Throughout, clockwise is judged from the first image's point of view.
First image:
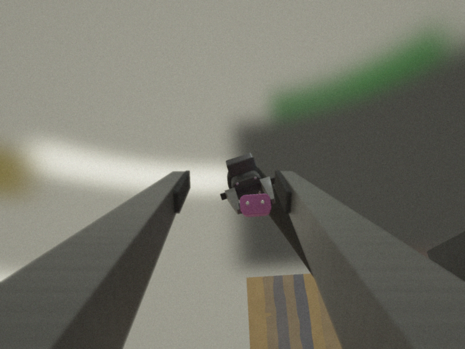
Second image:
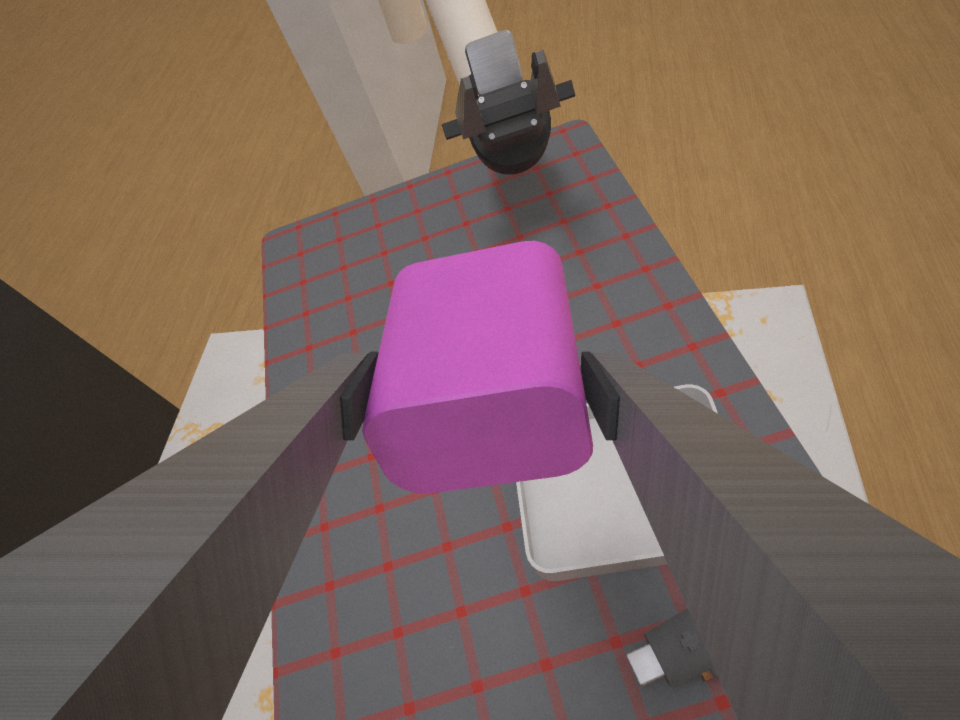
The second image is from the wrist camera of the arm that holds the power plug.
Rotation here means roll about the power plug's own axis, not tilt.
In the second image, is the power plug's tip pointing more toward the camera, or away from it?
away

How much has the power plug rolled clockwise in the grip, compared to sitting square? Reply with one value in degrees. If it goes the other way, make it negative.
+13
